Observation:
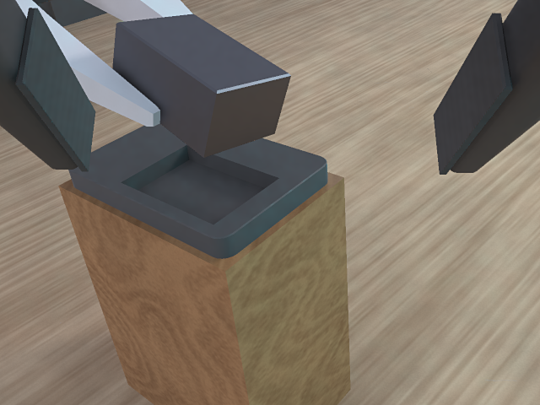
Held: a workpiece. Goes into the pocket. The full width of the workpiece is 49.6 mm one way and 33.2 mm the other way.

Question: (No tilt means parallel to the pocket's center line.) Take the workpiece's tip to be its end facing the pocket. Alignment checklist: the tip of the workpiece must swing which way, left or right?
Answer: right

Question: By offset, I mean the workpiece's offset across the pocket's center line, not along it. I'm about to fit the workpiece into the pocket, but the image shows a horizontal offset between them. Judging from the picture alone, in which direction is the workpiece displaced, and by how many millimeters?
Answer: Right, 3 mm.

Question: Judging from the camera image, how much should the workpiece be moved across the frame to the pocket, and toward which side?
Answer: 3 mm toward the left

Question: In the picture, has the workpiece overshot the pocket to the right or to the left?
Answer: It has overshot to the right.

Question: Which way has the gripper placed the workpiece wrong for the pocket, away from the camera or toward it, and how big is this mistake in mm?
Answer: Toward the camera, 3 mm.

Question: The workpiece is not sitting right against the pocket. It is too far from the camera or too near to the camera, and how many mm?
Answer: Too near to the camera, by 3 mm.

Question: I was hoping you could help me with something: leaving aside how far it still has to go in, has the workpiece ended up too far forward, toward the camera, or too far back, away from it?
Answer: forward

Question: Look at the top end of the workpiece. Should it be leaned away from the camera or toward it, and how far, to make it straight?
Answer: Away from the camera, 7 degrees

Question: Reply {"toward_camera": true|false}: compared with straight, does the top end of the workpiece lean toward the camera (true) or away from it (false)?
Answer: {"toward_camera": true}

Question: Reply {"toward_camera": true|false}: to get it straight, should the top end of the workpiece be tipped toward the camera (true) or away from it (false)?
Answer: {"toward_camera": false}

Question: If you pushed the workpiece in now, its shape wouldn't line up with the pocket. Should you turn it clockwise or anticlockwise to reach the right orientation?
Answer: Turn it anticlockwise.

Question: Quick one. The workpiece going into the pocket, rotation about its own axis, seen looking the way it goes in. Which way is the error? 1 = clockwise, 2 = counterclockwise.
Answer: 1

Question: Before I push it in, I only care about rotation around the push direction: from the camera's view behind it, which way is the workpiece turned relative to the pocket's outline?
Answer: Clockwise
